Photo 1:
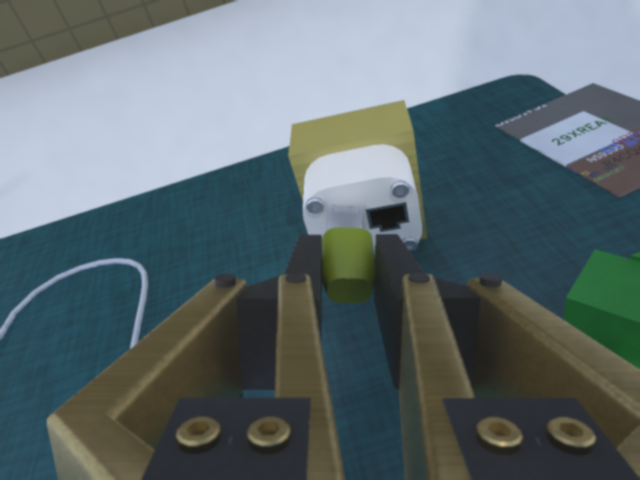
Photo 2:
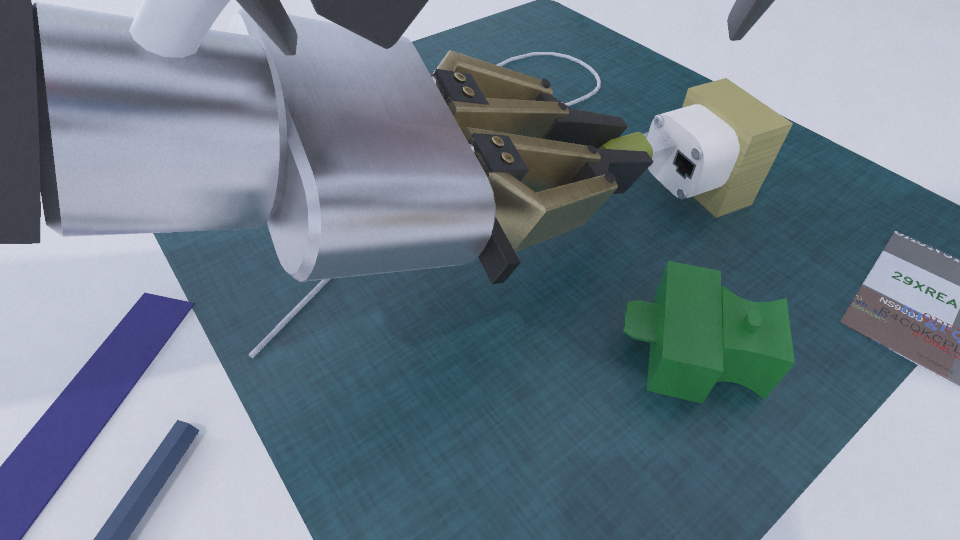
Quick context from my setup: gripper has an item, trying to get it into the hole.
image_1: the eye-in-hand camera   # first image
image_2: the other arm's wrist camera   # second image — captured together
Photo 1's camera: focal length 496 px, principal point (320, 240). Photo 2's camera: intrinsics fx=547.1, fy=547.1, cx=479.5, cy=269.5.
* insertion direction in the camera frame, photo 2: [0.91, -0.31, 0.28]
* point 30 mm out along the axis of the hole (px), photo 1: (397, 276)
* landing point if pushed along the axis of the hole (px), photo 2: (669, 140)
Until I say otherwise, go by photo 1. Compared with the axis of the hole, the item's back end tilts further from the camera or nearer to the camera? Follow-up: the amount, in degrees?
0°
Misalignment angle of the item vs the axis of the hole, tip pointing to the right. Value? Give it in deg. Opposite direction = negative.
0
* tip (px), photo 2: (667, 140)
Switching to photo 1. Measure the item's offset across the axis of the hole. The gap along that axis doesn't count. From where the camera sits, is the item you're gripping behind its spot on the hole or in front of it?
In front
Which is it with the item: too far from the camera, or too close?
Too close to the camera, 3.9 mm.
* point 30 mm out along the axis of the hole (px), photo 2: (633, 180)
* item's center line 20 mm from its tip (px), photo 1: (347, 252)
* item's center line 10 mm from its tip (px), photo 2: (651, 145)
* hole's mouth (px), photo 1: (387, 215)
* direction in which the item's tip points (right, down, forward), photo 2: [0.91, -0.31, 0.28]
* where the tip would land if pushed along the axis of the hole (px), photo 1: (345, 211)
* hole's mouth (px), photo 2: (684, 164)
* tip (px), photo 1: (345, 213)
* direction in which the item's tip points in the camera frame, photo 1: [0.01, -0.65, 0.76]
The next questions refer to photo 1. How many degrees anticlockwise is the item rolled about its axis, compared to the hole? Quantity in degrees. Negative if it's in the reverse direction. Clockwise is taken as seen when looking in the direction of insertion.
-15
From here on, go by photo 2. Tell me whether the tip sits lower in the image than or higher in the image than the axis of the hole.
higher
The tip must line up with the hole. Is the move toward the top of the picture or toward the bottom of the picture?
down
